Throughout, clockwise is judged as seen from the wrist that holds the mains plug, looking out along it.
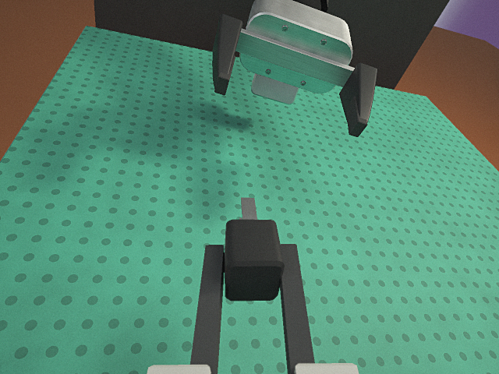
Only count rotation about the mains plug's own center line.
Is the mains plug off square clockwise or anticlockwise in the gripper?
Clockwise
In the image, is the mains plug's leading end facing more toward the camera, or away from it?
Away
